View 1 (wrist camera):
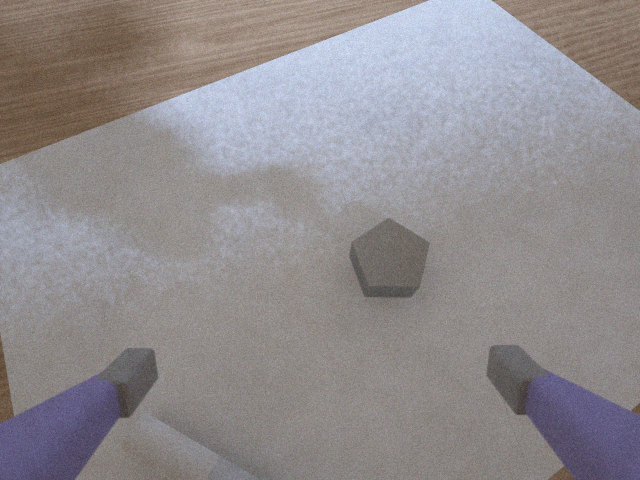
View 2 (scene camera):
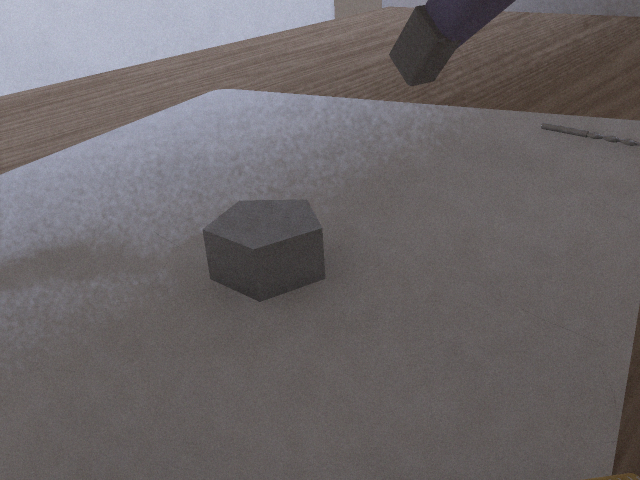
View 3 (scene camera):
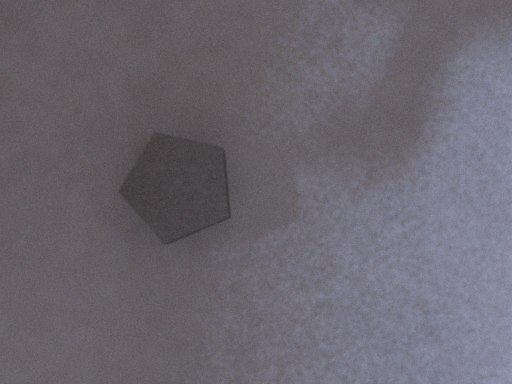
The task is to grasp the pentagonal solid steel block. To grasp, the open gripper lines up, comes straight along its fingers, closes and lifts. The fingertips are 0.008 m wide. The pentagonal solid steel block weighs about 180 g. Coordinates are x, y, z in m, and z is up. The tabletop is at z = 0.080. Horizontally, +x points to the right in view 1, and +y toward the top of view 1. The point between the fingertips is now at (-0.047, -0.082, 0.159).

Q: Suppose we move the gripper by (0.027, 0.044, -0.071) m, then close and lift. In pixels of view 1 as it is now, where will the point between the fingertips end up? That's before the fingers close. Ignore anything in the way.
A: (372, 289)

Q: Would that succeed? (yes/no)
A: no

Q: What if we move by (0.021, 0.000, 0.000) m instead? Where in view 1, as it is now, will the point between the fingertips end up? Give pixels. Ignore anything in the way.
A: (394, 362)

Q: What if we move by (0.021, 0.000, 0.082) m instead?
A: (595, 242)

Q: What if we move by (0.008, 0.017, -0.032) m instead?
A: (341, 326)
